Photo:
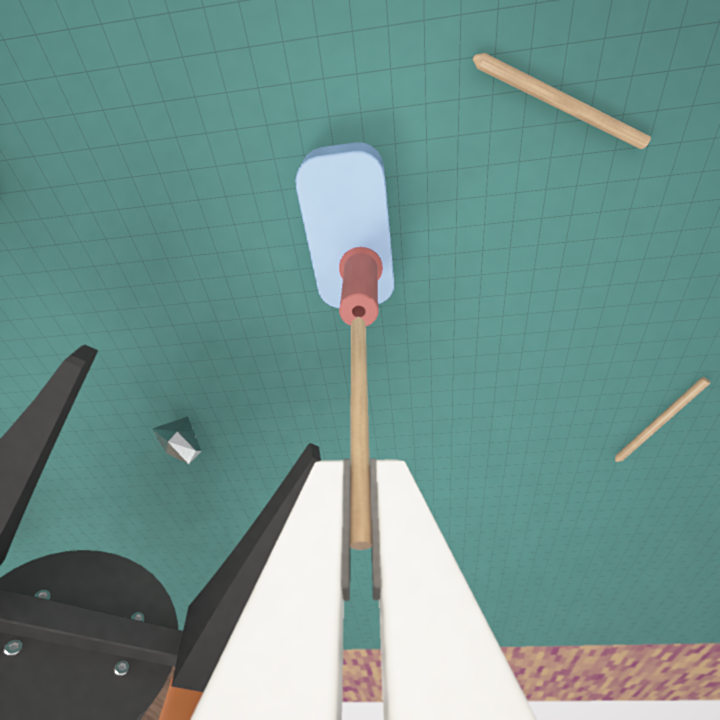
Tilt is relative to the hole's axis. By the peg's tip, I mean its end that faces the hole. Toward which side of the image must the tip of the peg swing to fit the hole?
Right
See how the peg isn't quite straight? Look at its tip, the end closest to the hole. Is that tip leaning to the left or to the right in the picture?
Left
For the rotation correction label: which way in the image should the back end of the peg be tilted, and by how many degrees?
Left, 2°
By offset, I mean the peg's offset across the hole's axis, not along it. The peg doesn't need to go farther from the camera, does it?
Yes, it does.
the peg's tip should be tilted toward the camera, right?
no
